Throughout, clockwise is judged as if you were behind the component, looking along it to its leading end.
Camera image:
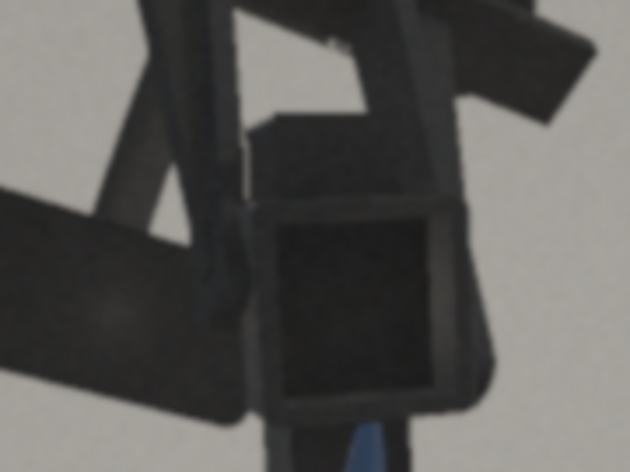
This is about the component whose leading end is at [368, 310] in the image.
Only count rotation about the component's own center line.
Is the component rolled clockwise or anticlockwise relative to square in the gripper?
Clockwise
